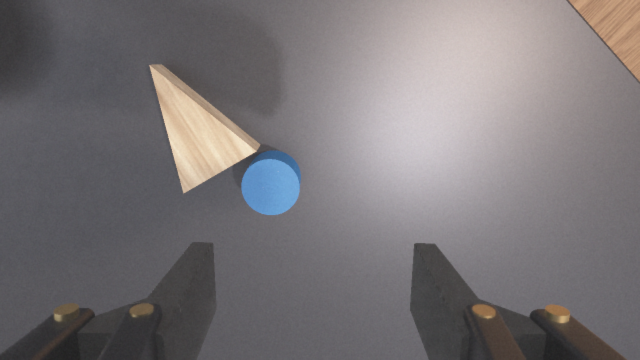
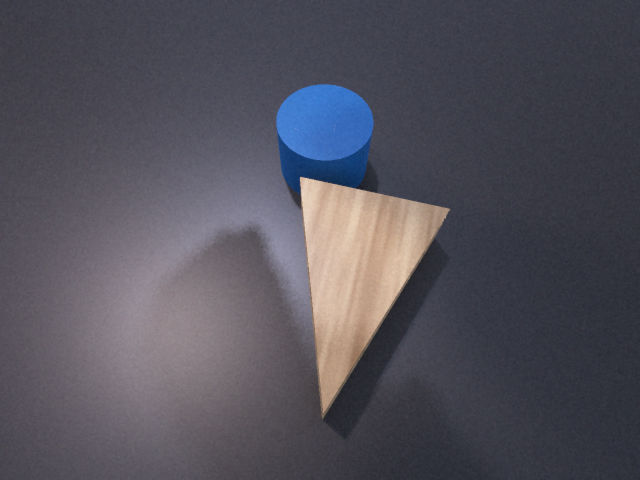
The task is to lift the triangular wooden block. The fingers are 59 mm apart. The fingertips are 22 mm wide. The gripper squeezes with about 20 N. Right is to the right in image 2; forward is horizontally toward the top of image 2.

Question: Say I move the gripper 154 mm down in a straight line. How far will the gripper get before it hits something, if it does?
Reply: All the way
